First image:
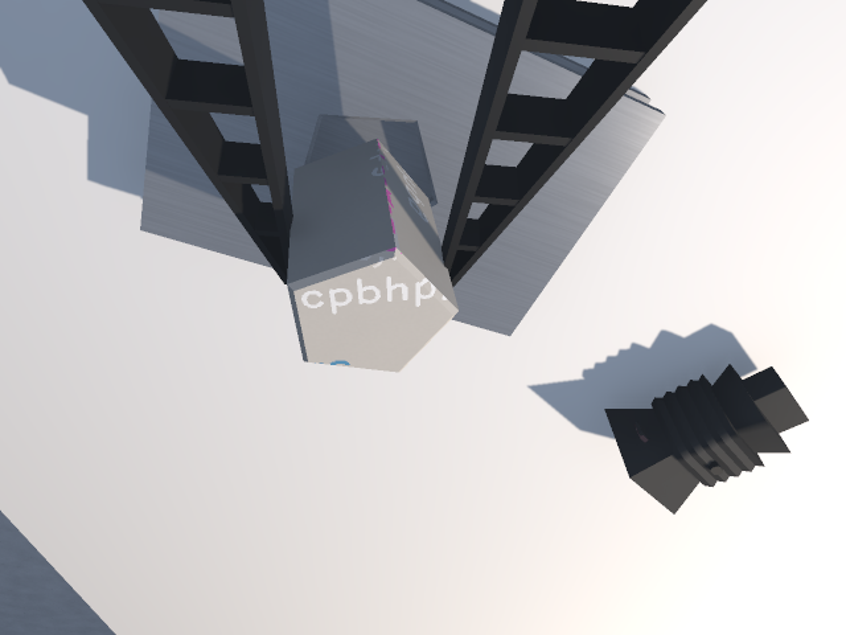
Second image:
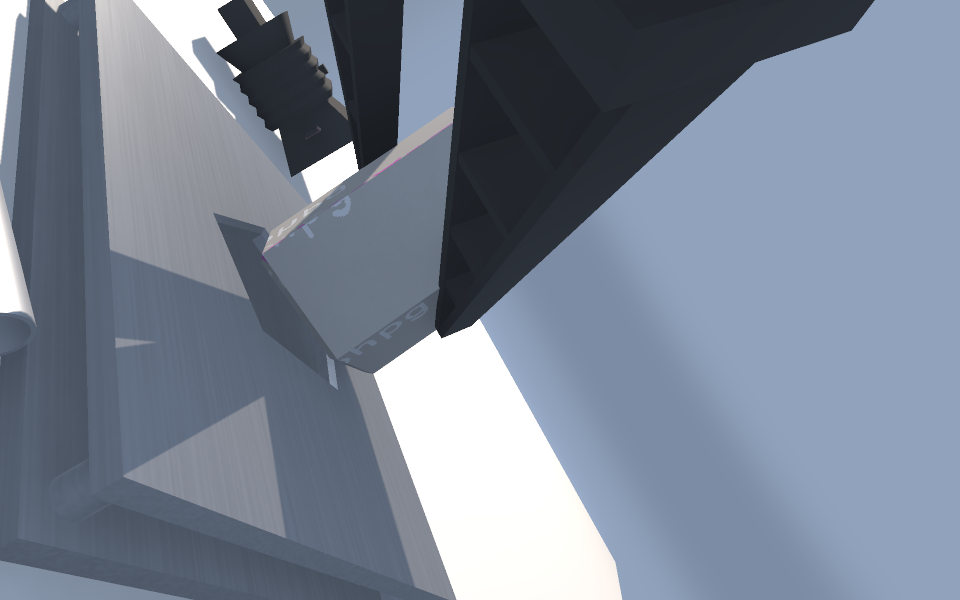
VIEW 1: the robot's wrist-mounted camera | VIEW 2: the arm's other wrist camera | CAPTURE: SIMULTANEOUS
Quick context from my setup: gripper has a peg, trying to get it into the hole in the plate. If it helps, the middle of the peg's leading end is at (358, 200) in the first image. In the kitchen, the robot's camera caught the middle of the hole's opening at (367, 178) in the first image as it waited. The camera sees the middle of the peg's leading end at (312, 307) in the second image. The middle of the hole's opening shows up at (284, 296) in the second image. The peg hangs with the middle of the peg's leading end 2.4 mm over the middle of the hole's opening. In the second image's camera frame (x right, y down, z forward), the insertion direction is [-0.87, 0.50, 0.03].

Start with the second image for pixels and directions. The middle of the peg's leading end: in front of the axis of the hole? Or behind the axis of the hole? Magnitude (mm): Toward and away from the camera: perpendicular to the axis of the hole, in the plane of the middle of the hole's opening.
Behind, 3.7 mm
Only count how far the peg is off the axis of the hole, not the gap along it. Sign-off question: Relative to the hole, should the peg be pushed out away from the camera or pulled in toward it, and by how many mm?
In toward the camera, 3.7 mm
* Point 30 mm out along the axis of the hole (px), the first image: (362, 242)
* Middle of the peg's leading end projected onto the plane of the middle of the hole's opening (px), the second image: (301, 313)
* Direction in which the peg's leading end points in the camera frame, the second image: [-0.82, 0.57, -0.03]
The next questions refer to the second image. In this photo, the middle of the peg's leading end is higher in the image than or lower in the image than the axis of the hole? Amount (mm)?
Lower, 4.5 mm
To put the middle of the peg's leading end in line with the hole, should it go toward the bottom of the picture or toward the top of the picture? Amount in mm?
Up, 4.5 mm
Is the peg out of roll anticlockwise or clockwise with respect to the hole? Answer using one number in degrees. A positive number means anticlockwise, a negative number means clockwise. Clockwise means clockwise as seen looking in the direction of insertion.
+22.2
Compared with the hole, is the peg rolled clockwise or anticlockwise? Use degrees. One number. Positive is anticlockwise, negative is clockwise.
+22.2
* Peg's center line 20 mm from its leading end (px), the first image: (362, 244)
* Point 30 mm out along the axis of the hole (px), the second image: (420, 216)
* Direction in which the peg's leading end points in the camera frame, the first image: [-0.14, -0.69, 0.71]
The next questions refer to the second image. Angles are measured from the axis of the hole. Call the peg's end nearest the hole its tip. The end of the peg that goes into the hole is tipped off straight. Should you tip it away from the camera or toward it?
away
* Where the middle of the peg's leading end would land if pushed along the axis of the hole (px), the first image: (358, 196)
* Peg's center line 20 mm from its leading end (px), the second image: (395, 249)
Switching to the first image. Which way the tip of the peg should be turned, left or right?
It should be turned to the right.
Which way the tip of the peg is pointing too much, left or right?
It points too much to the left.
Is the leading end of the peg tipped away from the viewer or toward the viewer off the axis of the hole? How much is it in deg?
Toward, 1.4°
